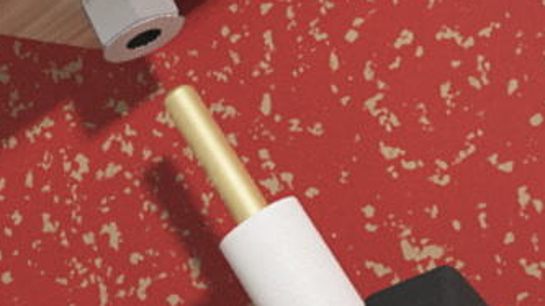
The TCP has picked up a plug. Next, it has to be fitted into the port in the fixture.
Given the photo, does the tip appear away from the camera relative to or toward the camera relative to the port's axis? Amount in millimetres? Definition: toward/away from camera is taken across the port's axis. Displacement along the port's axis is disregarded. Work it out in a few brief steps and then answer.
Tip at (175,92), port at (143,38)
Gap along the axis ≈ 7.7 mm
Pushed straight in, it lands at (147,36)
Its miss has a component of 0.6 px toward the camera
Scale that way ≈ 3.01 px/mm
Offset = 0.6 / 3.01 = 0.2 mm
So: toward, 0.2 mm

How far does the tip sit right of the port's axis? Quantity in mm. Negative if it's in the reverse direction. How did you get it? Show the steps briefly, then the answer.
Tip at (175,92), port at (143,38)
Gap along the axis ≈ 7.7 mm
Pushed straight in, it lands at (147,36)
Its miss has a component of 4.0 px right
Scale that way ≈ 8.64 px/mm
Offset = 4.0 / 8.64 = 0.5 mm
So: 0.5

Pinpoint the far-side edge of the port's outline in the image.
(147,44)

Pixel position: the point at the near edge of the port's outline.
(140,32)

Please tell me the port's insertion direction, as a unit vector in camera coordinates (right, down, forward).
[-0.47, -0.84, 0.28]

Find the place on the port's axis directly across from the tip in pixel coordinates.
(172,94)
